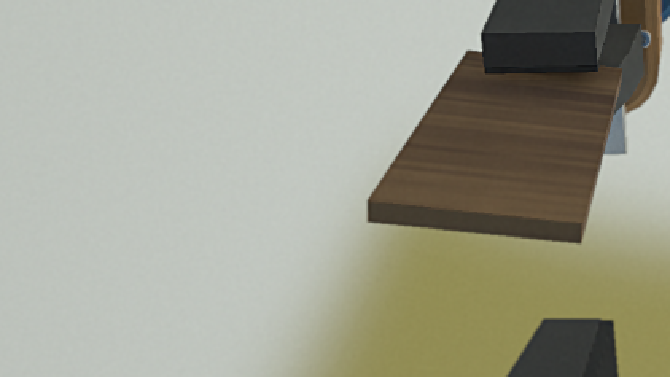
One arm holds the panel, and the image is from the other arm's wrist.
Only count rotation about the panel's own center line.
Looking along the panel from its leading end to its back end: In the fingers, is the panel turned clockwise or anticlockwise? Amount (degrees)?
8.2° clockwise
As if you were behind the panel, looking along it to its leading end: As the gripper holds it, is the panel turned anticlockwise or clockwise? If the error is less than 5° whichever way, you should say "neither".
anticlockwise
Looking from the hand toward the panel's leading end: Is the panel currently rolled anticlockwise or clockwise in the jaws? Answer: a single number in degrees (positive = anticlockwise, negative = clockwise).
8.2
